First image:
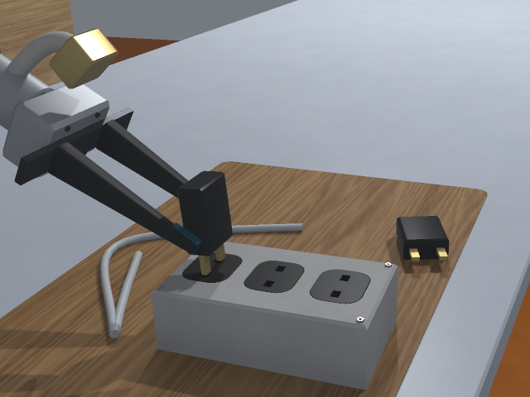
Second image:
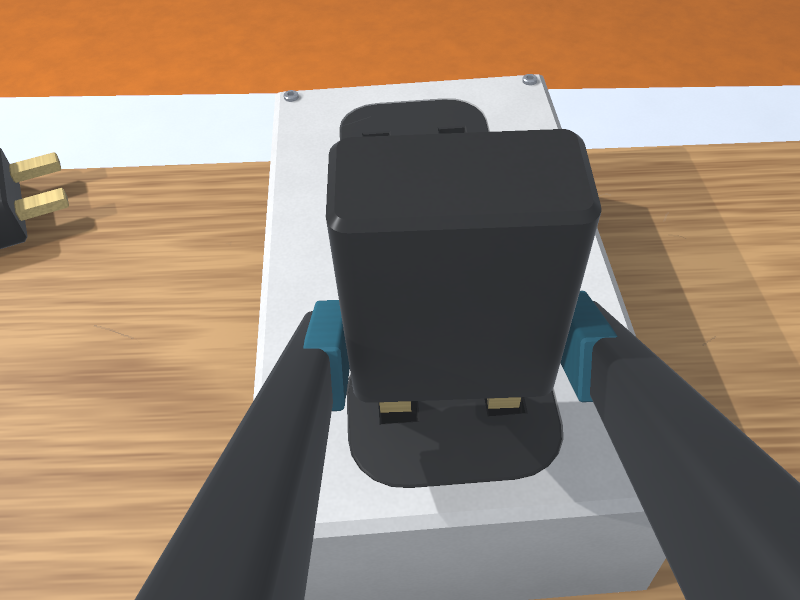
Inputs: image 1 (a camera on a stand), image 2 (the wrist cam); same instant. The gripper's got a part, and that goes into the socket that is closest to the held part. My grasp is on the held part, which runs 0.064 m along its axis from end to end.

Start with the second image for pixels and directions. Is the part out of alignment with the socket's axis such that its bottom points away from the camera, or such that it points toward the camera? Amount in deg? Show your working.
If it were straight, the part would be seen about 33° from end-on
It's seen about 29° from end-on
Its tail end leans 33 - 29 = 4° toward the camera, so its bottom points away from the camera
Answer: 4 degrees away
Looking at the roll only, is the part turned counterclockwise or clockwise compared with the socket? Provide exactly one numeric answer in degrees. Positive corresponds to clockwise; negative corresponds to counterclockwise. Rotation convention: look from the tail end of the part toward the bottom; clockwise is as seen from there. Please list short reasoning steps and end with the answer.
Across its bottom, its midline runs from [380, 405] to [517, 400]
Matched to the socket, that would run from [380, 407] to [517, 397]
So it's rolled about 3° clockwise
Answer: 3
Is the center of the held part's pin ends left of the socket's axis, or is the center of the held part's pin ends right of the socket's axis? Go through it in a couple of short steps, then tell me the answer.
Bottom at [449, 402], socket at [452, 406]
Gap along the axis ≈ 0.3 mm
Pushed straight in, it lands at [449, 403]
Its miss has a component of 3.3 px left
Scale that way ≈ 4.86 px/mm
Offset = 3.3 / 4.86 = 0.7 mm
Answer: Left
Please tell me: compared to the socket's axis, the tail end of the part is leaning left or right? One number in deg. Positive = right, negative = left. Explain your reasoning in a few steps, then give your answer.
Bottom at [449, 402]
50 mm back along its center line: [456, 241]
If it were straight, that would be at [454, 225]
The difference has a component of 2.8 px right
At about 6.53 px/mm, that's 2.8 / 6.53 = 0.4 mm
Its tail end leans asin(0.4 / 50) = 0° that way
Answer: 0
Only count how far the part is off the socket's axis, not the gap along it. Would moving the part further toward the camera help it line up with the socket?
Yes
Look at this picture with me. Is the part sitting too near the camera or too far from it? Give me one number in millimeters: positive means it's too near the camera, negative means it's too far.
-0.8 mm
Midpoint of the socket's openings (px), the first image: [212, 266]
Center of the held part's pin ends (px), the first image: [214, 266]
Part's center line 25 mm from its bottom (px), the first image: [209, 233]
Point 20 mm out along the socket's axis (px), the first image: [210, 241]
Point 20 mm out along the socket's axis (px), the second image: [454, 347]
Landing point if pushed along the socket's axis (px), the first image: [214, 266]
